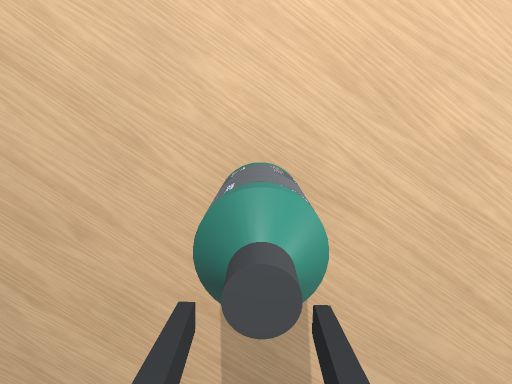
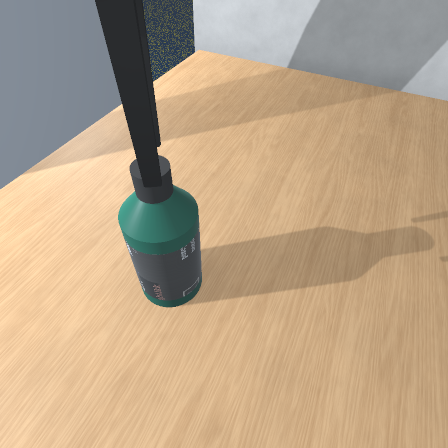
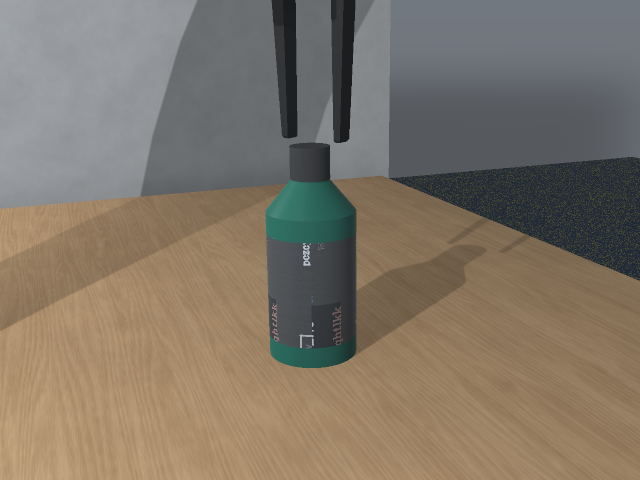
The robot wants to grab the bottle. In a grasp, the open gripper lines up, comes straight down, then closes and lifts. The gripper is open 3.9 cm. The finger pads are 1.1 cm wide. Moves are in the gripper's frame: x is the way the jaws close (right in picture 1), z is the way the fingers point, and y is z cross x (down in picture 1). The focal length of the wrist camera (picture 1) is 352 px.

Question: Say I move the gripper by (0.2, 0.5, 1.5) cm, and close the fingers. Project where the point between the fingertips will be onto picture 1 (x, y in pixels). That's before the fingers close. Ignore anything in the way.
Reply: (259, 307)

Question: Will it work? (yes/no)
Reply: yes
